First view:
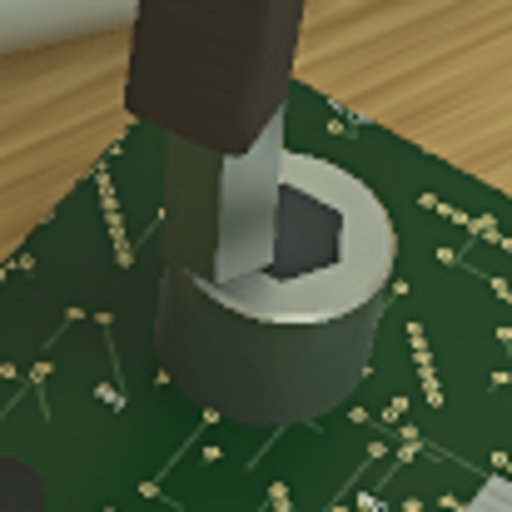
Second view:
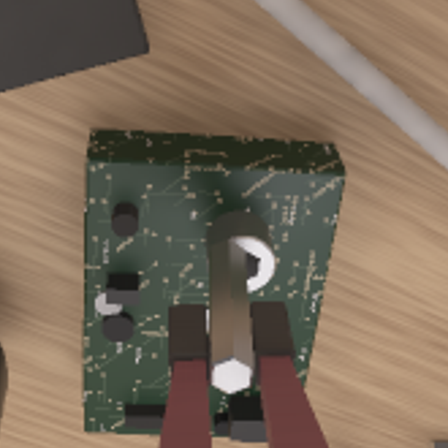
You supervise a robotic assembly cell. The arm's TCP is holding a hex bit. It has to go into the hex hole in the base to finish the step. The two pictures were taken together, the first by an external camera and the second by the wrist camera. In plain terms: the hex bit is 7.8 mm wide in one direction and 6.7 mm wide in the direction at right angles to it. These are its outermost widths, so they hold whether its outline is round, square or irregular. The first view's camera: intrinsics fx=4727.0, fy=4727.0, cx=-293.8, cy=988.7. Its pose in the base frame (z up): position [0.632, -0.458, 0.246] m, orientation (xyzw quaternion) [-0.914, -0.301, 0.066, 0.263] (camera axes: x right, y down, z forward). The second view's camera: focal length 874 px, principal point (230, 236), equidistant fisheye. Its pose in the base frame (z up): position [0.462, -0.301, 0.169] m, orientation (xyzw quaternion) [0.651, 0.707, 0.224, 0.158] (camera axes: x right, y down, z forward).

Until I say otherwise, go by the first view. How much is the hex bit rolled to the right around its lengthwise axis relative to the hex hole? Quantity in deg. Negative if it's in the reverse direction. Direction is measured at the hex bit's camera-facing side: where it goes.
0
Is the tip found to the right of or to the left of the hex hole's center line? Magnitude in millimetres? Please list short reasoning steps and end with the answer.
Tip at (218, 240), hex hole at (284, 232)
Gap along the axis ≈ 0.4 mm
Pushed straight in, it lands at (217, 244)
Its miss has a component of 63.6 px to the left
Scale that way ≈ 16.48 px/mm
Offset = 63.6 / 16.48 = 3.9 mm
Final answer: 3.9 mm left
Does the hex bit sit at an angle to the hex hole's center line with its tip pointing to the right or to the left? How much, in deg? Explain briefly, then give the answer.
Tip at (218, 240)
10 mm back along its center line: (225, 129)
If it were straight, that would be at (240, 129)
The difference has a component of 14.6 px to the left
At about 17.01 px/mm, that's 14.6 / 17.01 = 0.9 mm
Its tail end leans asin(0.9 / 10) = 5° that way, so its tip points to the right
Final answer: 5 degrees right
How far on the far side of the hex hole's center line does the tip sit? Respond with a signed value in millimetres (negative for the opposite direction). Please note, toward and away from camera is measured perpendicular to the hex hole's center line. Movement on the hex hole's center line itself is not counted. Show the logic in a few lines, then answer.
The first view: tip at (218, 240), hex hole at (284, 232)
The second view: tip at (226, 255), hex hole at (241, 266)
Let g be the gap along the axis, d the offset away from the first view's camera, and s the offset to the right in the first view
s ≈ -3.9 mm
In the first view it looks -1.2 mm out along the axis: 0.66 g + 0.75 d + 0.01 s = -1.2
In the second view it looks -2.7 mm across the axis (right is positive): 0.98 d + 0.18 s = -2.7
Solving: g = 0.6 mm, d = -2.0 mm
Final answer: -2.0
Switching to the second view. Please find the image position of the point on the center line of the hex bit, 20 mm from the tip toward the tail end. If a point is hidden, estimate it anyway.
(228, 309)
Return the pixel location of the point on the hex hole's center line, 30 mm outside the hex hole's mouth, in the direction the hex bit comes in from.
(255, 364)
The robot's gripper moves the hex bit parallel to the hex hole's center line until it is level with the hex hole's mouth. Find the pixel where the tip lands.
(226, 254)
